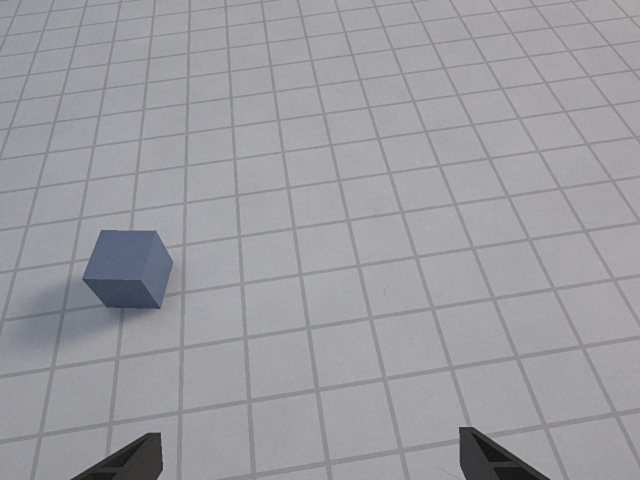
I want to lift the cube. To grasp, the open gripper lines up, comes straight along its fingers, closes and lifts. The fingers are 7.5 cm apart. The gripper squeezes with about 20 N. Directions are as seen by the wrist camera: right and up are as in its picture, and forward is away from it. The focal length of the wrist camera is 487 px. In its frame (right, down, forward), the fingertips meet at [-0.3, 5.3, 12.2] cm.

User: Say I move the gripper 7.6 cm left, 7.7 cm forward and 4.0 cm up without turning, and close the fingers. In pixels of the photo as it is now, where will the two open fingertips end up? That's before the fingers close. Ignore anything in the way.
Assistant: [39, 272] and [218, 267]

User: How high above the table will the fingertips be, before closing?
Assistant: 1.3 cm

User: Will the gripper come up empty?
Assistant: No

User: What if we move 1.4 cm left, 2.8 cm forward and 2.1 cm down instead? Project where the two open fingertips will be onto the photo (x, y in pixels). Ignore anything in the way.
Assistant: [146, 479] and [387, 476]

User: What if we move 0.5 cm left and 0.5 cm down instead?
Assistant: [141, 470] and [438, 466]

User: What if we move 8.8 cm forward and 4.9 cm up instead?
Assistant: [227, 252] and [400, 246]

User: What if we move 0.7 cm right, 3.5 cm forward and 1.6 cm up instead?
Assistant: [217, 356] and [449, 350]

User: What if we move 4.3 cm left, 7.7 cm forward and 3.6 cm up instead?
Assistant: [119, 283] and [300, 277]

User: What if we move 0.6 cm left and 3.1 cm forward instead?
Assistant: [172, 409] and [410, 404]
